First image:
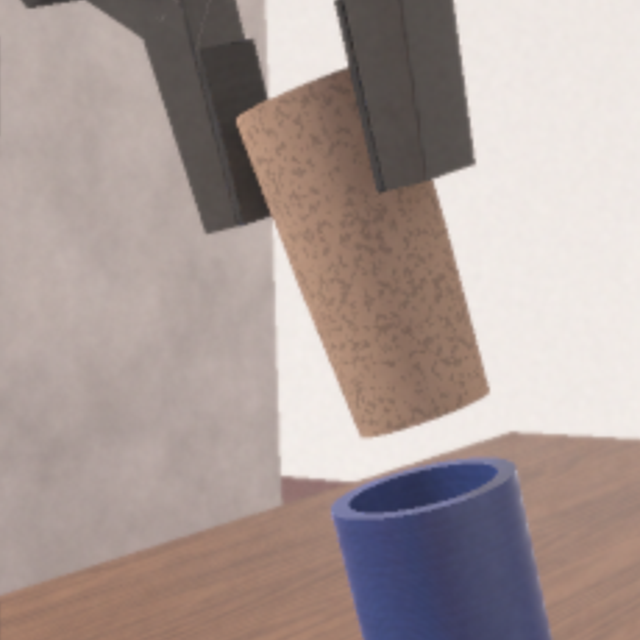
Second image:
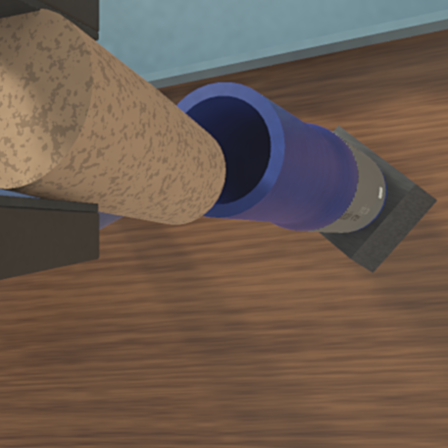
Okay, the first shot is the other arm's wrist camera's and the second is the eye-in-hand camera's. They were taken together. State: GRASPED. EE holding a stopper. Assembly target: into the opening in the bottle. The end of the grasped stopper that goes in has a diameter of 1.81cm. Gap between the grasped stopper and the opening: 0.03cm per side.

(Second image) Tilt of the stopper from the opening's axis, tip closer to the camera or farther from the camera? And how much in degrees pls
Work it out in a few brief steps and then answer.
If it were straight, the stopper would be seen about 26° from end-on
It's seen about 29° from end-on
Its rear end leans 29 - 26 = 3° farther from the camera, so its tip points closer to the camera
Final answer: 3° closer
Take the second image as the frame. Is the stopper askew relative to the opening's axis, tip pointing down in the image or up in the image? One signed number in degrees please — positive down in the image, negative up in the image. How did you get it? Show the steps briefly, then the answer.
Tip at (178, 174)
30 mm back along its center line: (65, 121)
If it were straight, that would be at (66, 151)
The difference has a component of 29.1 px up in the image
At about 8.71 px/mm, that's 29.1 / 8.71 = 3.3 mm
Its rear end leans asin(3.3 / 30) = 6° that way, so its tip points down in the image
Final answer: 6
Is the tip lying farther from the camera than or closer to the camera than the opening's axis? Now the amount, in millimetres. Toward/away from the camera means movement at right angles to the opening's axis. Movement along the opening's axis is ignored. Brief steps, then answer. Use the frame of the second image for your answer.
The second image: tip at (178, 174), opening at (218, 150)
The first image: tip at (424, 413), opening at (422, 487)
Let g be the gap along the axis, d the offset away from the second image's camera, and s the offset downward in the second image
s ≈ 5.5 mm
In the second image it looks 4.8 mm out along the axis: 0.39 g + 0.92 d - 0.06 s = 4.8
In the first image it looks 8.4 mm out along the axis: 0.97 g - 0.14 d - 0.19 s = 8.4
Solving: g = 9.9 mm, d = 1.4 mm
Final answer: 1.4 mm farther
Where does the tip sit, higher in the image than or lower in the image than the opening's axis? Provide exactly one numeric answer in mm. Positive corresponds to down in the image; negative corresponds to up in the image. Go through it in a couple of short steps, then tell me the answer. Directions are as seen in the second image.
Tip at (178, 174), opening at (218, 150)
Gap along the axis ≈ 9.9 mm
Pushed straight in, it lands at (203, 179)
Its miss has a component of 32.6 px down in the image
Scale that way ≈ 5.89 px/mm
Offset = 32.6 / 5.89 = 5.5 mm
Final answer: 5.5
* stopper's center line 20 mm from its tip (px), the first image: (369, 250)
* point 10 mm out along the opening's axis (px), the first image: (404, 409)
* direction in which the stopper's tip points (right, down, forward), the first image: [0.35, 0.92, 0.19]
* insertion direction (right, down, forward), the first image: [0.27, 0.92, 0.28]
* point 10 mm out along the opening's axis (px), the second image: (194, 142)
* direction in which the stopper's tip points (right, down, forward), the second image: [0.44, 0.13, 0.89]
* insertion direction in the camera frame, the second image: [0.44, 0.01, 0.90]
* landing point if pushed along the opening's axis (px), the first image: (442, 493)
